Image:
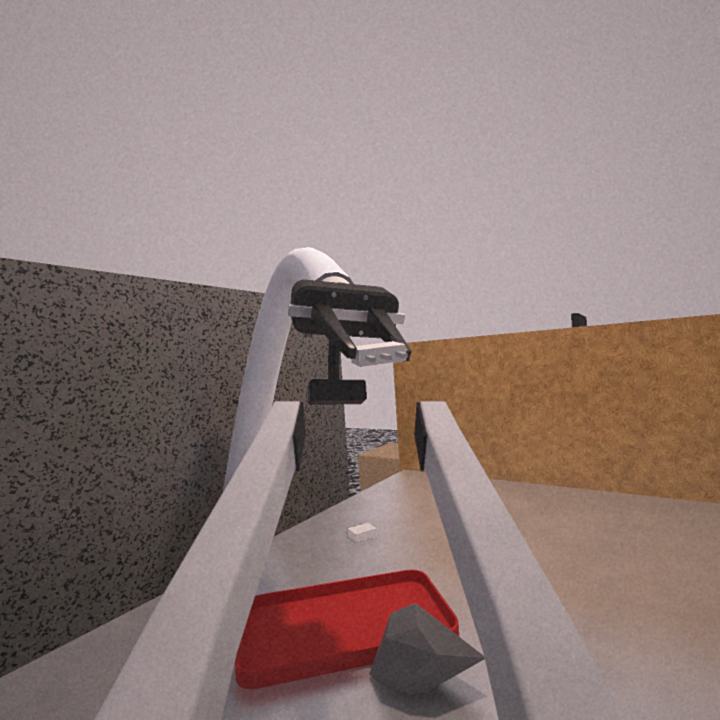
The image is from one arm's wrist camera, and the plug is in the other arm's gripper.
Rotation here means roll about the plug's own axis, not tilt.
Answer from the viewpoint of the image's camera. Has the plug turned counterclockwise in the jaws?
yes
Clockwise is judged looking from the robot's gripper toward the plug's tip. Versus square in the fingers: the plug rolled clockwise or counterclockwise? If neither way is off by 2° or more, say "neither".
clockwise
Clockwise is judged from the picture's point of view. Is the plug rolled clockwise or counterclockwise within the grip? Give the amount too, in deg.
counterclockwise, 10°
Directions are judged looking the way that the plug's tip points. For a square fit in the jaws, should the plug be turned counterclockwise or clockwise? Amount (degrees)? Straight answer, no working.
counterclockwise, 10°
